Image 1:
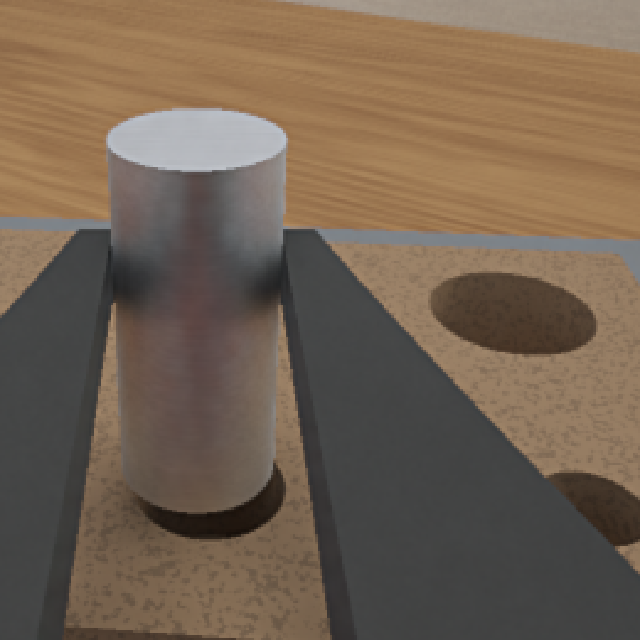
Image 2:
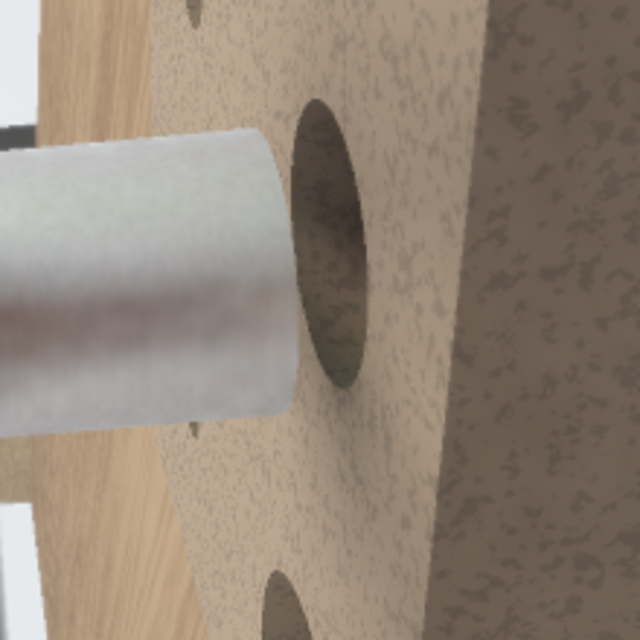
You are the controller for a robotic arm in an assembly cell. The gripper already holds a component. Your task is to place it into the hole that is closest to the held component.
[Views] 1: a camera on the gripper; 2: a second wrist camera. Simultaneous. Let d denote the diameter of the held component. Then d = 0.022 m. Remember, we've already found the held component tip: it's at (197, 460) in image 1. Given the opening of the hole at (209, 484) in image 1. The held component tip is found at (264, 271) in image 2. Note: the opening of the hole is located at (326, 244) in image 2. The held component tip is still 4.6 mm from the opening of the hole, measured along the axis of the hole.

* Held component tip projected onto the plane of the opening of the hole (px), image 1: (197, 485)
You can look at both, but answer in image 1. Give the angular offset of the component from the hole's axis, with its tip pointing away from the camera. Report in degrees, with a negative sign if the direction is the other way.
-1
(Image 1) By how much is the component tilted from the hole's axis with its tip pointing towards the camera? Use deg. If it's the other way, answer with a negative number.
+1
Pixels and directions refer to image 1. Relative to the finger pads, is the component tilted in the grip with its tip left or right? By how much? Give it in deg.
0 degrees
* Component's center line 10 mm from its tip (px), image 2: (134, 282)
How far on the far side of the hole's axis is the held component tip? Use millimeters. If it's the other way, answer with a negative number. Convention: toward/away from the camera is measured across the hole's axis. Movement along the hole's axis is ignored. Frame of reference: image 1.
-0.1
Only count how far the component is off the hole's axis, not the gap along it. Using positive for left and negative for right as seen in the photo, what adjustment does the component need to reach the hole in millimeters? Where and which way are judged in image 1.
-1.8 mm
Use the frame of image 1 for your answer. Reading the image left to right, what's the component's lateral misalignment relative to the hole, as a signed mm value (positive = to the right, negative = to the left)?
-1.8 mm
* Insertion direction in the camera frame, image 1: [0.00, 0.90, 0.43]
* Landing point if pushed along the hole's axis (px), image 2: (325, 265)
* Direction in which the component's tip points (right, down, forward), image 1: [0.00, 0.91, 0.42]
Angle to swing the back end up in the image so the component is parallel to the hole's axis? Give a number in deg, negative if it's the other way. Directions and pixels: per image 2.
0
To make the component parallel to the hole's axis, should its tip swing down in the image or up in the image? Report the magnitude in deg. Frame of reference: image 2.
0 degrees
